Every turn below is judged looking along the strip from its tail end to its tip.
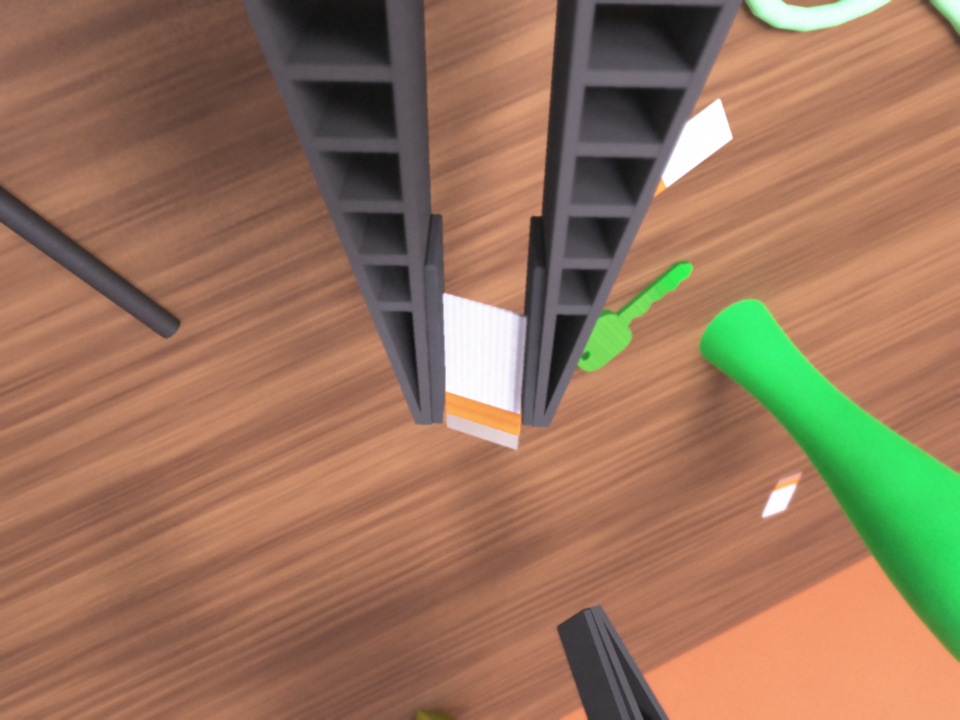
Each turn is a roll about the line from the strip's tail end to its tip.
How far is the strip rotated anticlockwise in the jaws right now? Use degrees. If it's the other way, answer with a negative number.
-21.7
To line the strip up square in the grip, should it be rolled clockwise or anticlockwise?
anticlockwise
